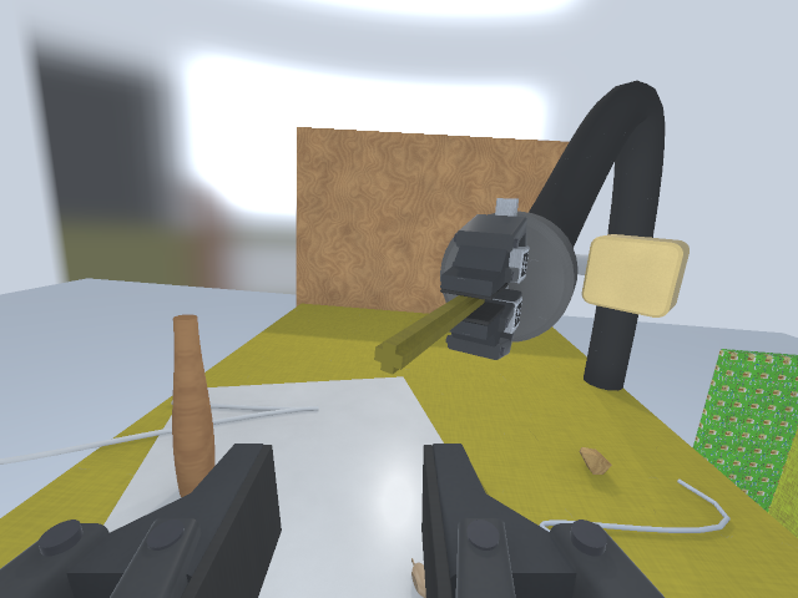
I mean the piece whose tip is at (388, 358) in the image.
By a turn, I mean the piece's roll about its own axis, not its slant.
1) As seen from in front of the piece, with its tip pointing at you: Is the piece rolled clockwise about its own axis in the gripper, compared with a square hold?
Yes
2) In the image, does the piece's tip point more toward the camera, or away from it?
Toward
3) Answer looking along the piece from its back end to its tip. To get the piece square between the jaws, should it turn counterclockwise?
No
